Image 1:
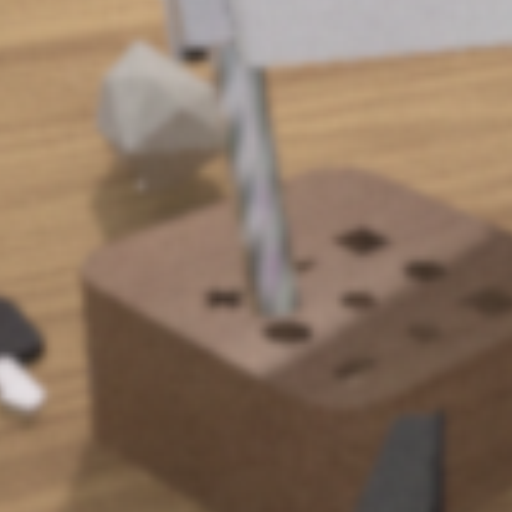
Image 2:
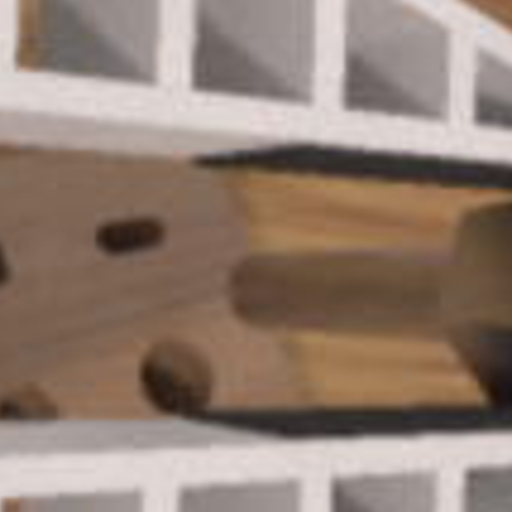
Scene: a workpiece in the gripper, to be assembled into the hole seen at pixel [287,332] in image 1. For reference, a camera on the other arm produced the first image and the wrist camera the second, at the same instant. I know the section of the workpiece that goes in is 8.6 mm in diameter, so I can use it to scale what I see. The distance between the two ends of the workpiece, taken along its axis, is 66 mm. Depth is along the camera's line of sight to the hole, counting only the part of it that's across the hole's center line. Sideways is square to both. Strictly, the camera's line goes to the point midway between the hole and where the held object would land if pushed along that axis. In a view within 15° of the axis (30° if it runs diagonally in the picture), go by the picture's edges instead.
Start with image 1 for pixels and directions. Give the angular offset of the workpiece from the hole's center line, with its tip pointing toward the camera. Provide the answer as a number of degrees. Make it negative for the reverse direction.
+15.8
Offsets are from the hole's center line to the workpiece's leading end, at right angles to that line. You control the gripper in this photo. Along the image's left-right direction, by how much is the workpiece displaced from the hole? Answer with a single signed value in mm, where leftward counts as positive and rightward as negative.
+1.9 mm
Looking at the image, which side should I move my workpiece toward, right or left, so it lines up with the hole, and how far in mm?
Right, 1.9 mm
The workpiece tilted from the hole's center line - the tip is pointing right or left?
right
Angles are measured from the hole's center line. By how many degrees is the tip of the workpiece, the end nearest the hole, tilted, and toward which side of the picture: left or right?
8.6° to the right
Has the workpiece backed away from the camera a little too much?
No
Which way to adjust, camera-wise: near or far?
Far.
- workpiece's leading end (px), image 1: (275, 310)
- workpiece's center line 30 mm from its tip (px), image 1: (247, 130)
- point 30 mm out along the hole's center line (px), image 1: (287, 173)
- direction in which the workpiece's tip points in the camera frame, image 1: [0.11, 0.94, 0.32]
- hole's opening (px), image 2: (177, 378)
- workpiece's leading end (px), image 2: (263, 290)
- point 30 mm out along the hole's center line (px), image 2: (317, 297)
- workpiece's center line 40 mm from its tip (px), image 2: (488, 296)
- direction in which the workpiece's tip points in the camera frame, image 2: [-0.60, 0.00, 0.80]
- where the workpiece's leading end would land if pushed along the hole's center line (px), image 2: (222, 315)
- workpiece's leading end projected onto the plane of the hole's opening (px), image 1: (276, 359)
